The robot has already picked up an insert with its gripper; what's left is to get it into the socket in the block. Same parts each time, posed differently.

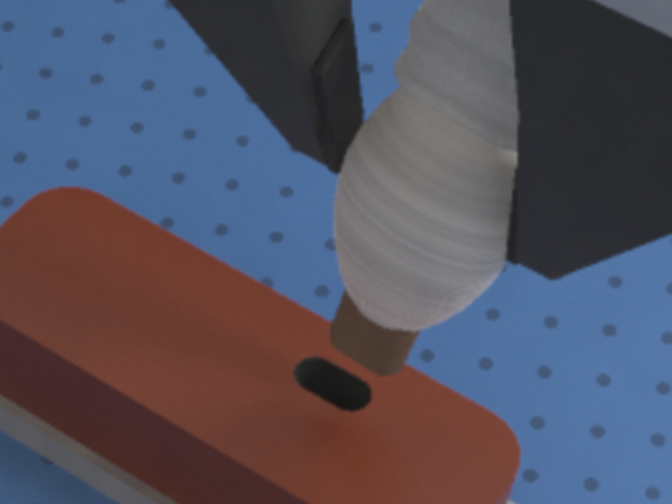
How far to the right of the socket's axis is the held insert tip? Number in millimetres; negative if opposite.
4
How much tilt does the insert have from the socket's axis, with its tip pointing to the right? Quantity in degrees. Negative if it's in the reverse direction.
-8.5
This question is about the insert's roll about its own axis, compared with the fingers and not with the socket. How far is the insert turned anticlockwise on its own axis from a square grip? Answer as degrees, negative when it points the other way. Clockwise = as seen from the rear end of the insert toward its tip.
-0.5
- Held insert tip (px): (365, 349)
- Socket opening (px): (332, 383)
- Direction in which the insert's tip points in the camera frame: [-0.18, 0.47, 0.87]

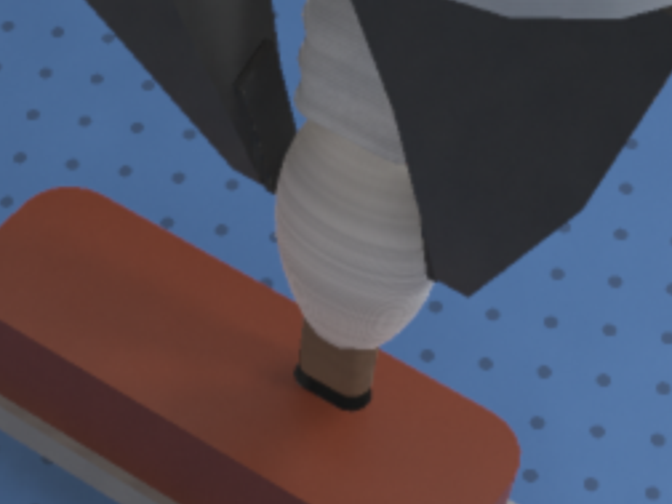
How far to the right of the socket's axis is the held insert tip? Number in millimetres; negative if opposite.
0
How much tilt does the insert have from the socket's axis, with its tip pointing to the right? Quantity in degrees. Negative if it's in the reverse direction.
-0.2
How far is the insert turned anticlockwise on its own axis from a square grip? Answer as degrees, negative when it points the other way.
0.0
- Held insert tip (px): (334, 371)
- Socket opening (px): (332, 383)
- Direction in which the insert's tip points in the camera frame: [-0.05, 0.51, 0.86]

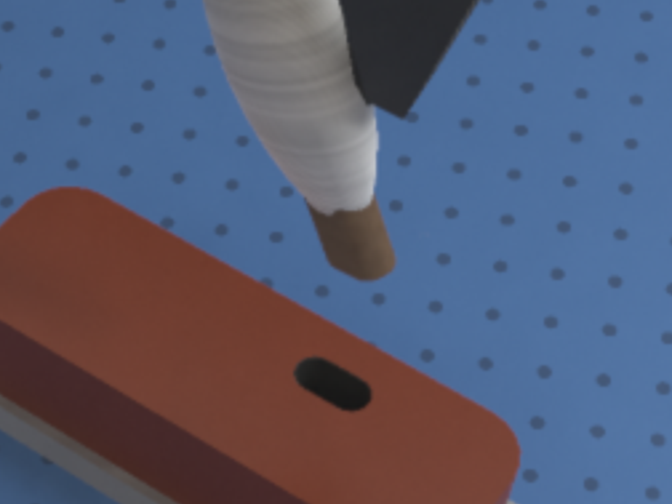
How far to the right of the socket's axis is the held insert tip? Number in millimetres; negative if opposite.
1
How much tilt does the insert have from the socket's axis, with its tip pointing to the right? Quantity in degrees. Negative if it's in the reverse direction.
24.7
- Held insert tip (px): (362, 262)
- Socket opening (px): (332, 383)
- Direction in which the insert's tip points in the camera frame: [0.34, 0.70, 0.63]

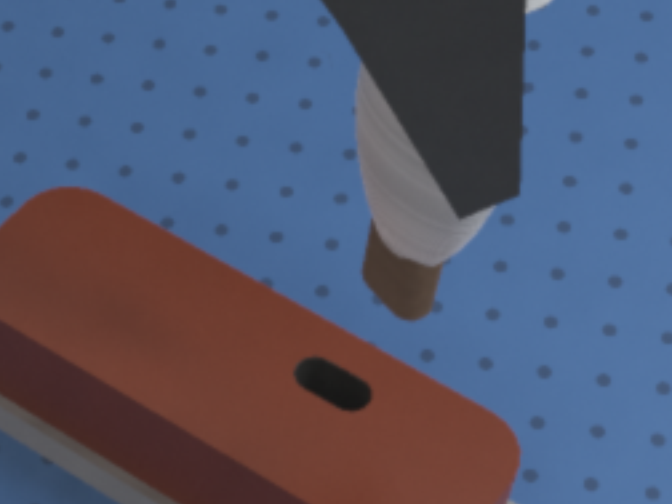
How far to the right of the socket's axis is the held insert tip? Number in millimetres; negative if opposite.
7
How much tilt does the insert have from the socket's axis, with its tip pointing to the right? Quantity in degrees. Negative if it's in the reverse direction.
-1.1
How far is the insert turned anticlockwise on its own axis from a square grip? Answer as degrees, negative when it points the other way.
21.2
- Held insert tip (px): (396, 291)
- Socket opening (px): (332, 383)
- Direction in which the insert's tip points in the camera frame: [-0.07, 0.54, 0.84]

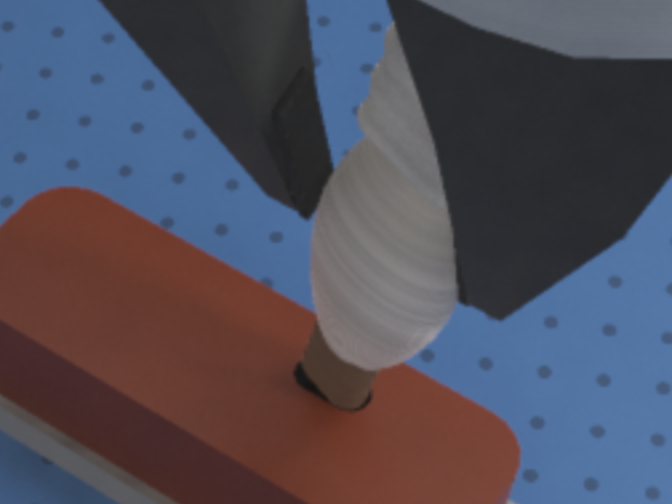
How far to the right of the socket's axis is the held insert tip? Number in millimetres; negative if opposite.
0
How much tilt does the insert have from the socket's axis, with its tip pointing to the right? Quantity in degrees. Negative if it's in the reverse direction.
-8.6
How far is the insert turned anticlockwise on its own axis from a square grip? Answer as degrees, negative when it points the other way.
-15.7
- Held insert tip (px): (333, 380)
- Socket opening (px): (332, 383)
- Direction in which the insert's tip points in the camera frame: [-0.19, 0.45, 0.87]

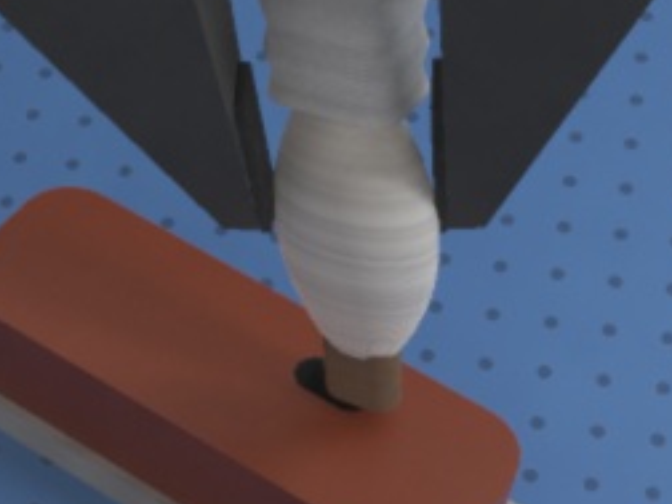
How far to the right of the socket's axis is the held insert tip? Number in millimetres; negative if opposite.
5
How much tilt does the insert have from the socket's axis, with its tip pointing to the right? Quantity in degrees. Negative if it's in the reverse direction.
9.7
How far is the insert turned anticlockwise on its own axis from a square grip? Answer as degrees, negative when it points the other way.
-26.4
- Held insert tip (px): (364, 393)
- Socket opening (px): (332, 383)
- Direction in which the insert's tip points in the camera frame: [0.10, 0.65, 0.76]

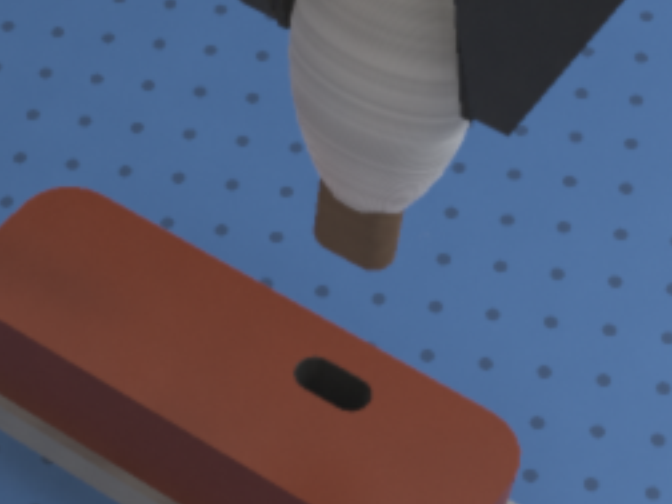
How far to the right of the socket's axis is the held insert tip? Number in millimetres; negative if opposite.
0
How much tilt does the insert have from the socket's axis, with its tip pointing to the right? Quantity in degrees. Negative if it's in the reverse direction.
0.0
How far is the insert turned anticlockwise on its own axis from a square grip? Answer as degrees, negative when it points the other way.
0.0
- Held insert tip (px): (354, 245)
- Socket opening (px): (332, 383)
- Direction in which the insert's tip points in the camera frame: [-0.04, 0.51, 0.86]

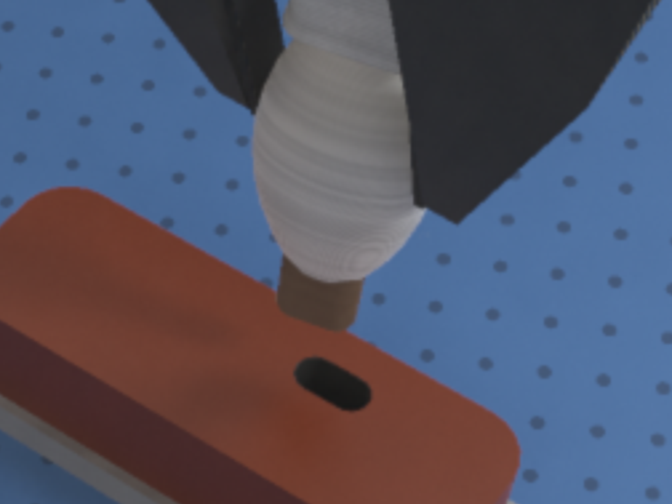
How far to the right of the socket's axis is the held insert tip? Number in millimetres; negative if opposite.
-4
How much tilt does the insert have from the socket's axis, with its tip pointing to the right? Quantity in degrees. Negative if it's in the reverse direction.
-2.0
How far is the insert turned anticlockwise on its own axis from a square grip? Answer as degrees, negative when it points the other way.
13.4
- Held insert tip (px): (315, 309)
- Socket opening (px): (332, 383)
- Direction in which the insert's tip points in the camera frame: [-0.08, 0.50, 0.86]
